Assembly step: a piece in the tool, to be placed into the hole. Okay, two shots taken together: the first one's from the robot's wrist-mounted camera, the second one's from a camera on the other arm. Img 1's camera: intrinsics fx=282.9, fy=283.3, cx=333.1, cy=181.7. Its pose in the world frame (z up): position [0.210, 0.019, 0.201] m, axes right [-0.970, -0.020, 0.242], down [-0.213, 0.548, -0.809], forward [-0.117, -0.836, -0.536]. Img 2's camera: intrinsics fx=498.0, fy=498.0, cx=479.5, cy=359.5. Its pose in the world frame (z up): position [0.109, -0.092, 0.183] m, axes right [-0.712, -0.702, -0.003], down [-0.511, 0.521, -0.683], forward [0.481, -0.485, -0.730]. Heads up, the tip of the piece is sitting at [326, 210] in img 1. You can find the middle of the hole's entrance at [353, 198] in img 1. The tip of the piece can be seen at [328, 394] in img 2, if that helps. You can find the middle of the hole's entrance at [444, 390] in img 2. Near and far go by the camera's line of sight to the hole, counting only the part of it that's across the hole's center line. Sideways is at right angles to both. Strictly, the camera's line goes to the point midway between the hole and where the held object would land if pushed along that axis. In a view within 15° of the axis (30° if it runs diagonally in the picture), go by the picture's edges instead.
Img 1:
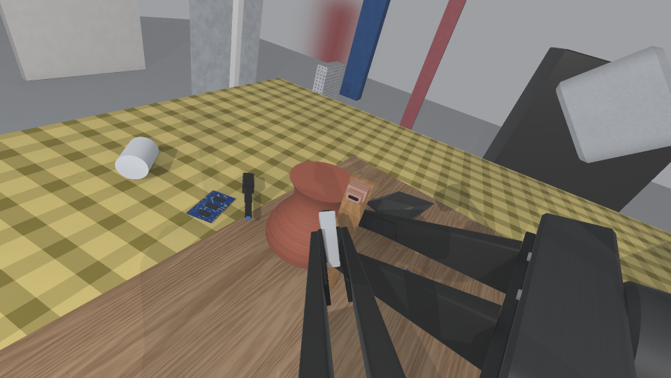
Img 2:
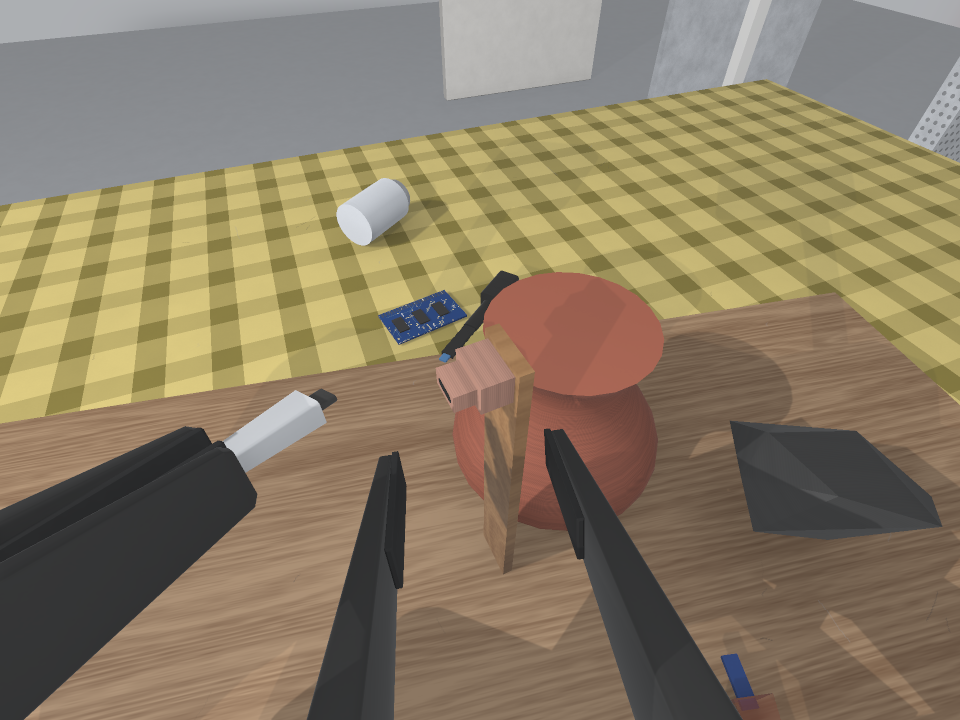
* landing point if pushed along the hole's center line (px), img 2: [428, 360]
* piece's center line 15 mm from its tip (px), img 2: [275, 429]
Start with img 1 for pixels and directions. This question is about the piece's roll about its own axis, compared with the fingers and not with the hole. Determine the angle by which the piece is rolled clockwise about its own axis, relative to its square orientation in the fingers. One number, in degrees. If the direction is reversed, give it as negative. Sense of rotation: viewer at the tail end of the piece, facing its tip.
+4.4
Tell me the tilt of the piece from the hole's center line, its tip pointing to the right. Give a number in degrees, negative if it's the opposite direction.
-23.5
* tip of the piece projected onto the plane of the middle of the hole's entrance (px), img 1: [340, 191]
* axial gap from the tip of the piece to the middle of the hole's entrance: 26.1 mm
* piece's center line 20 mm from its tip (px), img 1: [329, 230]
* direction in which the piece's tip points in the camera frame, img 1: [-0.10, -0.47, 0.87]
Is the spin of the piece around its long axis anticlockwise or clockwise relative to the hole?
anticlockwise
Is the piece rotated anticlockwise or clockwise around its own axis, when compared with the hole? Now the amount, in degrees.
anticlockwise, 16.7 deg
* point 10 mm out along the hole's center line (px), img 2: [406, 404]
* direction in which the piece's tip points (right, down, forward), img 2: [0.62, -0.49, 0.61]
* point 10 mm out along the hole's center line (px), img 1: [349, 205]
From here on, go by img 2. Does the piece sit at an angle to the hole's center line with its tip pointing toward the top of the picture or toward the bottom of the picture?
up
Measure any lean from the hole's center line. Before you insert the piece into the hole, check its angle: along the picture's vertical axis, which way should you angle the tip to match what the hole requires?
Down
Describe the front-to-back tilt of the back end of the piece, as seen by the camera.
Leaning toward the camera
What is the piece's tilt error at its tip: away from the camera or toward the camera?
The tip is off by 22.1° away from the camera.
